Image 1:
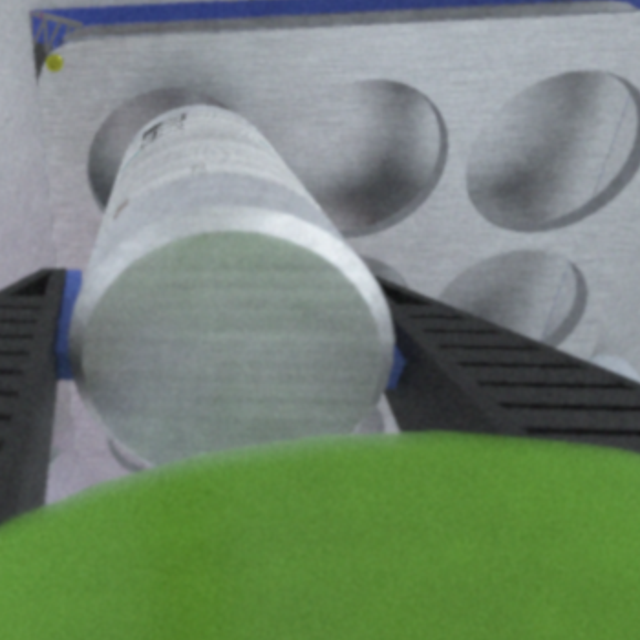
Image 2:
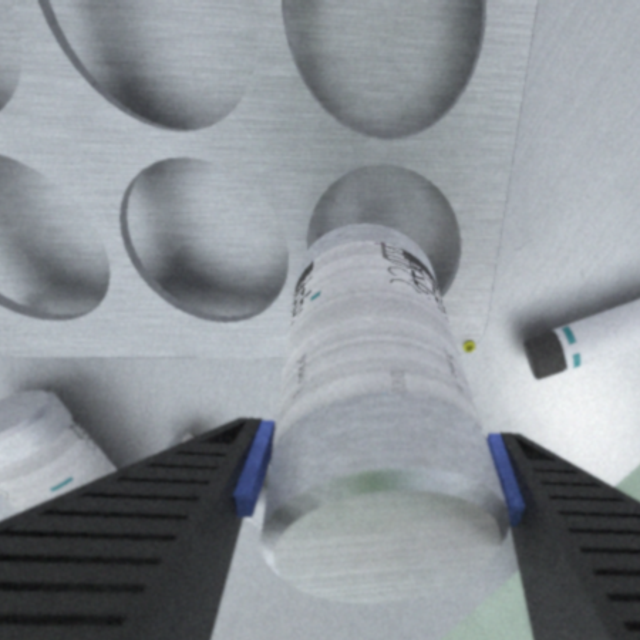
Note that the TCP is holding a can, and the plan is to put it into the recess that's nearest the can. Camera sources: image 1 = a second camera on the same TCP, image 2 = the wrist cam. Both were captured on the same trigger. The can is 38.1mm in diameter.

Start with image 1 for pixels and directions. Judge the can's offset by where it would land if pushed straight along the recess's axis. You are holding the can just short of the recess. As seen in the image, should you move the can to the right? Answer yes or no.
No
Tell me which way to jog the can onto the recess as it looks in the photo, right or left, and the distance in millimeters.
Left, 6.2 millimeters
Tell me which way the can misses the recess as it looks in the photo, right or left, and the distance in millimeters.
Right, 6.2 millimeters
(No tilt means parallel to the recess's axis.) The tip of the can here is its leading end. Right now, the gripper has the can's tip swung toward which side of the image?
Right
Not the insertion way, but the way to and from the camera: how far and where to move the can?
3.4 mm farther from the camera
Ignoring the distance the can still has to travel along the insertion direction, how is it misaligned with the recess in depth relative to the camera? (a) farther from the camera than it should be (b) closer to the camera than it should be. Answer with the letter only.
b
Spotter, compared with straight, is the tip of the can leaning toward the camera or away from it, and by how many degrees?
Away from the camera, 8°
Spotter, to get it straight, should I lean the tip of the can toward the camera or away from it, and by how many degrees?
Toward the camera, 8°
